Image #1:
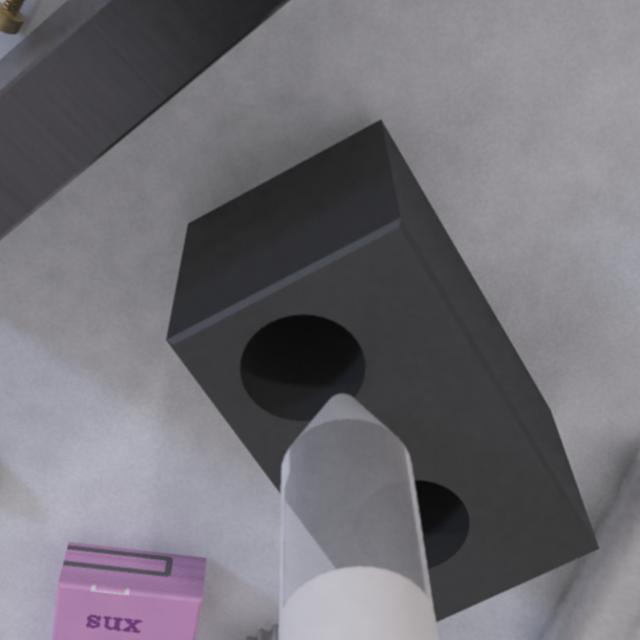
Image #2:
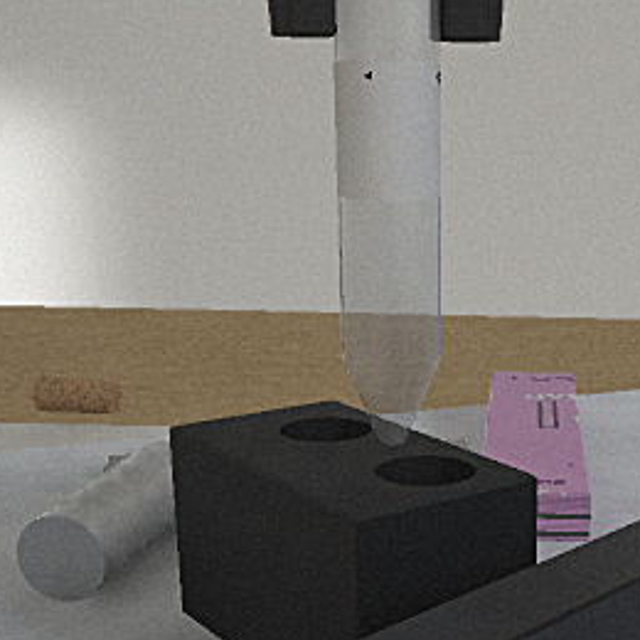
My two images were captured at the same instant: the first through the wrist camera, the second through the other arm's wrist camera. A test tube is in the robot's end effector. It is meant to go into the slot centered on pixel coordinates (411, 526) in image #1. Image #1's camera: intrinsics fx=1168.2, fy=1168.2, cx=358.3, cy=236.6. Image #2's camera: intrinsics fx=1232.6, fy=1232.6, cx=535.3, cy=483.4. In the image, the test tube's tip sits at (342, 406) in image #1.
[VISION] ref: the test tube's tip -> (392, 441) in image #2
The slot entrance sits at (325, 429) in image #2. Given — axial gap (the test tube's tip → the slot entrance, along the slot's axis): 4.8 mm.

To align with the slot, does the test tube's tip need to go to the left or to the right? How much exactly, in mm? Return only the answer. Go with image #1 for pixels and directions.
right, 9.1 mm
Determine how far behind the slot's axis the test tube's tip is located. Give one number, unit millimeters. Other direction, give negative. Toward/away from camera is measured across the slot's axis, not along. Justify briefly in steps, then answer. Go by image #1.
Image #1: leading end at (342, 406), slot at (411, 526)
Image #2: leading end at (392, 441), slot at (325, 429)
Let g be the gap along the axis, d the offset away from image #1's camera, and s the offset to the right in image #1
s ≈ -9.1 mm
In image #1 it looks -19.3 mm out along the axis: 0.65 g + 0.76 d + 0.03 s = -19.3
In image #2 it looks -2.7 mm out along the axis: 0.96 g + 0.26 d - 0.03 s = -2.7
Solving: g = 4.8 mm, d = -29.1 mm
Answer: -29.1
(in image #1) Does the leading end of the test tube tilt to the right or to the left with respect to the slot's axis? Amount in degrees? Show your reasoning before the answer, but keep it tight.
Leading end at (342, 406)
30 mm back along its center line: (351, 536)
If it were straight, that would be at (351, 536)
The difference has a component of 0.0 px to the left
At about 7.63 px/mm, that's 0.0 / 7.63 = 0.0 mm
Its tail end leans asin(0.0 / 30) = 0° that way
Answer: 0°
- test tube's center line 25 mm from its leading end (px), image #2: (390, 313)
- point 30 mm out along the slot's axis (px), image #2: (321, 289)
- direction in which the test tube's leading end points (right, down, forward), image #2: [-0.02, 0.95, 0.31]
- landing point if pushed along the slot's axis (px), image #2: (393, 465)
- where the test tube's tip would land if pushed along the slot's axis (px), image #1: (340, 389)
